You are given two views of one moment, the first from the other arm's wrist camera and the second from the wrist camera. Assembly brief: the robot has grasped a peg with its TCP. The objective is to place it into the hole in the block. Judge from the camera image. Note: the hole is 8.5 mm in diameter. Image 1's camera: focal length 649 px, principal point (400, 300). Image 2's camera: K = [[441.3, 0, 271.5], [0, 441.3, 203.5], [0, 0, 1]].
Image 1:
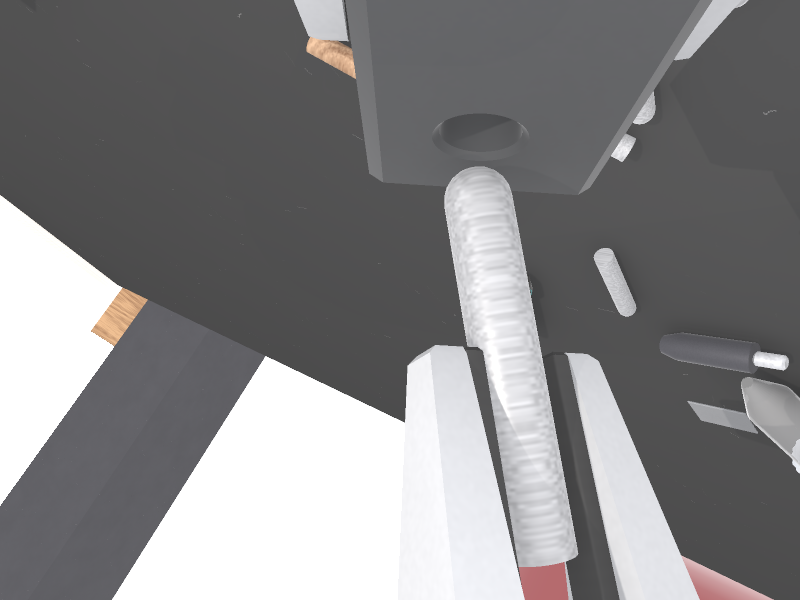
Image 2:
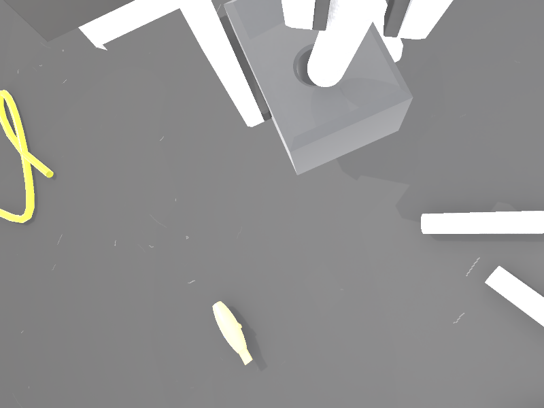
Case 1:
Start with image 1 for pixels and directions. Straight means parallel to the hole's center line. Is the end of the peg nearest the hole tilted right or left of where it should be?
left

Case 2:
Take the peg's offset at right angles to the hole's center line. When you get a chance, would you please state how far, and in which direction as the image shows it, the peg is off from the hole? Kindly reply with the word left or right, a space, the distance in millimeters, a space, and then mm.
left 0.6 mm

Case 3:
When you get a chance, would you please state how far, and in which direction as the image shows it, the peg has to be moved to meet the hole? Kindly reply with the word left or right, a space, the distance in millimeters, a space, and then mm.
right 0.6 mm

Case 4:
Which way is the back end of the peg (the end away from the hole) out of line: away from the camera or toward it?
Away from the camera

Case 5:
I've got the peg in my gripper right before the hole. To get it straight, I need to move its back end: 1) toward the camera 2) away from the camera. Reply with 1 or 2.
1

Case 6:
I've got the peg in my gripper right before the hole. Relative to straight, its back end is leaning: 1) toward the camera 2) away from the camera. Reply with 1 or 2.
2

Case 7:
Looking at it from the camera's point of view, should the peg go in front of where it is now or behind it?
front
